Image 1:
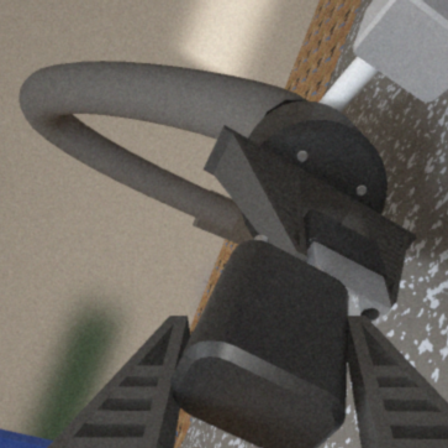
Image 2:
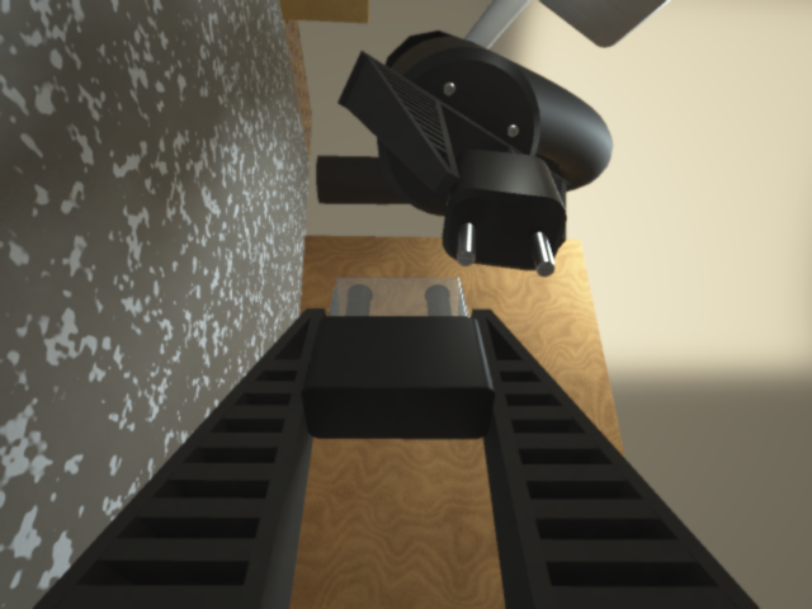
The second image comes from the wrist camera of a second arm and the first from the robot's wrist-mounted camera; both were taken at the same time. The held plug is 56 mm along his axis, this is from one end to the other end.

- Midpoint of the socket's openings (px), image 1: (346, 303)
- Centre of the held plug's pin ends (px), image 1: (290, 256)
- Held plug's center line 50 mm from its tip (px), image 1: (259, 385)
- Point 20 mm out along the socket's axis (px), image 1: (353, 350)
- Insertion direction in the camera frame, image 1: [0.06, -0.64, 0.76]
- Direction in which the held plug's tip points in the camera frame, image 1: [0.19, -0.58, 0.79]
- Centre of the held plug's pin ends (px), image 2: (505, 264)
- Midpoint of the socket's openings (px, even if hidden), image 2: (398, 295)
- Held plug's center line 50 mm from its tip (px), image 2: (497, 190)
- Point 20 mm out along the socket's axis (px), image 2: (398, 255)
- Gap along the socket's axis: 2 mm
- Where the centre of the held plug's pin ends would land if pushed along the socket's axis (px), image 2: (507, 268)
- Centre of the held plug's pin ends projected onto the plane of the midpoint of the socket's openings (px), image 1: (290, 252)
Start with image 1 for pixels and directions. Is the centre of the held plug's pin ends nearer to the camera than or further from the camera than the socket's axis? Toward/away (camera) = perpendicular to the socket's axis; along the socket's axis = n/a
Nearer
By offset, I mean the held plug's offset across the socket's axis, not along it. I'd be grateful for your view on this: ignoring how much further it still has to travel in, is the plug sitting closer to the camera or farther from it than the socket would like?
closer
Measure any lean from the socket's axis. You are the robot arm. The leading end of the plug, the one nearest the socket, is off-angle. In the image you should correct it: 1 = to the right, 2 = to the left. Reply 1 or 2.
2
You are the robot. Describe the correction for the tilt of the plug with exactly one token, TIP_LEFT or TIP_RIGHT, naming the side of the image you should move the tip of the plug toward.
TIP_LEFT
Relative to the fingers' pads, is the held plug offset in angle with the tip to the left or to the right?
Right
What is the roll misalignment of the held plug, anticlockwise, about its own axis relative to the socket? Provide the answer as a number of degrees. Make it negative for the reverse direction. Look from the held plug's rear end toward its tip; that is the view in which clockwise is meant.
4
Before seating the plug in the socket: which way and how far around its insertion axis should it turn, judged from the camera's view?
clockwise 4°
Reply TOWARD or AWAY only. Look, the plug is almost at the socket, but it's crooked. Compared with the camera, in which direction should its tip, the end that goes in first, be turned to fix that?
TOWARD
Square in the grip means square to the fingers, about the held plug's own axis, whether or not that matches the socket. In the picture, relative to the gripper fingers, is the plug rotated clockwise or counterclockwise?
It's rotated clockwise.
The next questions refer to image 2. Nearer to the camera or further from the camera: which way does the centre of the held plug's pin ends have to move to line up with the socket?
Further
